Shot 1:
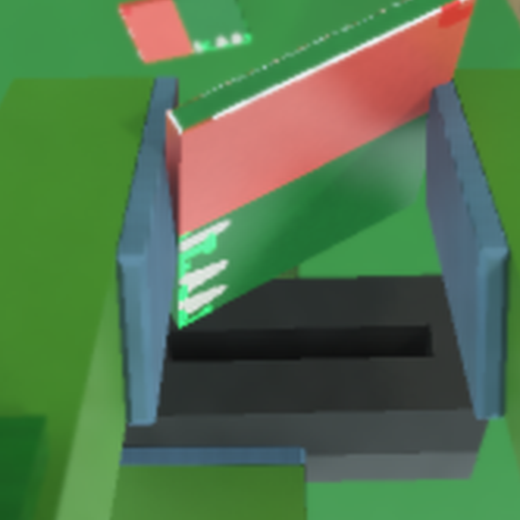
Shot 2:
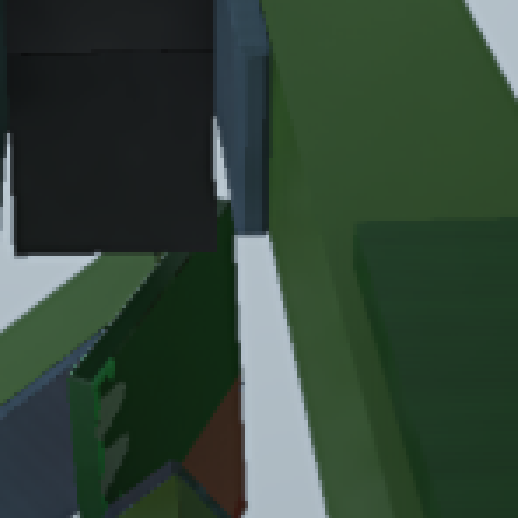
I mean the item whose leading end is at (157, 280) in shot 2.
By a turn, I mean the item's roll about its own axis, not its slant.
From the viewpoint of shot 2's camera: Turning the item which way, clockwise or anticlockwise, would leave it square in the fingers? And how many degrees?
Anticlockwise, 30°
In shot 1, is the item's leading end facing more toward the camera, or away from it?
Away
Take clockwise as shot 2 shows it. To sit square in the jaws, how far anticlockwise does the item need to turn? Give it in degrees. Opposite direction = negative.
30
